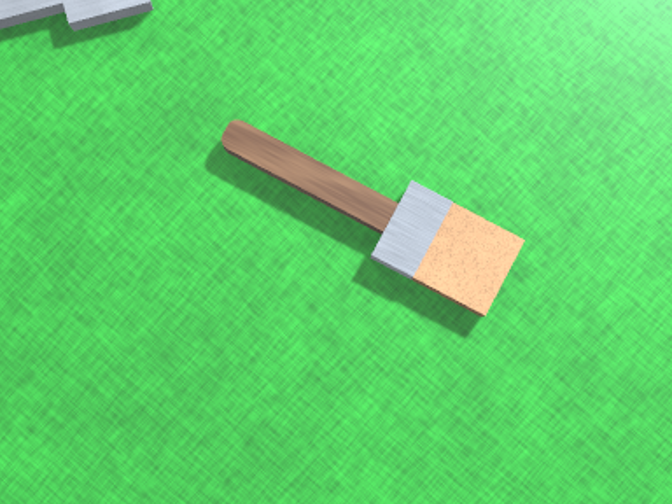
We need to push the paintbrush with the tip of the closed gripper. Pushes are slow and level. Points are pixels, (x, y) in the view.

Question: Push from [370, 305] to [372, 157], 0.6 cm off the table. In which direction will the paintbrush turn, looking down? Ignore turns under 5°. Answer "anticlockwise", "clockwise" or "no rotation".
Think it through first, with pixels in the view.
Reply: In the view, it goes mostly up.
The center of mass is at [392, 220].
The push's line passes left of the center of mass.
Pushing up, left of the center of mass, turns it clockwise.
Answer: clockwise
